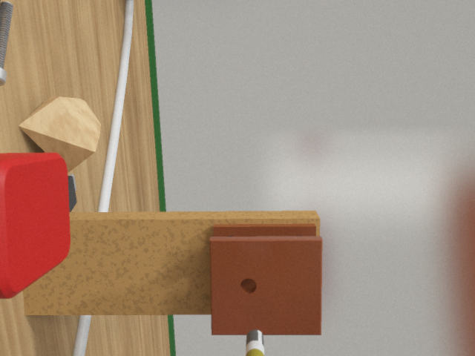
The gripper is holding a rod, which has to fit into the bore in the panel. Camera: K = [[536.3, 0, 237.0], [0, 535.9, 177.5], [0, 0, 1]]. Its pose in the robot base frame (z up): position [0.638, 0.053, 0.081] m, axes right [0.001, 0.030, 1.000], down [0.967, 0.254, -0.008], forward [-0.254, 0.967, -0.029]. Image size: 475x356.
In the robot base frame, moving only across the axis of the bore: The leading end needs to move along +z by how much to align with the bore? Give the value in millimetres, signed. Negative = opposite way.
-1.8
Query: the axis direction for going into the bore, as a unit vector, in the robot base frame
[-0.39, 0.92, 0.00]
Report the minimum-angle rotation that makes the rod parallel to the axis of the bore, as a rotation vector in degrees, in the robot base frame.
[0, 0, 0]
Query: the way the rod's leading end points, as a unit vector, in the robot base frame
[-0.39, 0.92, 0.00]
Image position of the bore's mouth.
(248, 286)
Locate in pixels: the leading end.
(254, 337)
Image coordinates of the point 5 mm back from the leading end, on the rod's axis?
(254, 347)
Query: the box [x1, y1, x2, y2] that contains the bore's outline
[240, 278, 256, 293]
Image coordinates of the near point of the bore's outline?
(248, 278)
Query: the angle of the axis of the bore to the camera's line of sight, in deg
20
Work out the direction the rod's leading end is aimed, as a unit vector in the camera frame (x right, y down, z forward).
[0.03, -0.14, 0.99]
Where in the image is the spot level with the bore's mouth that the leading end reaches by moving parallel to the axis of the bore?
(254, 287)
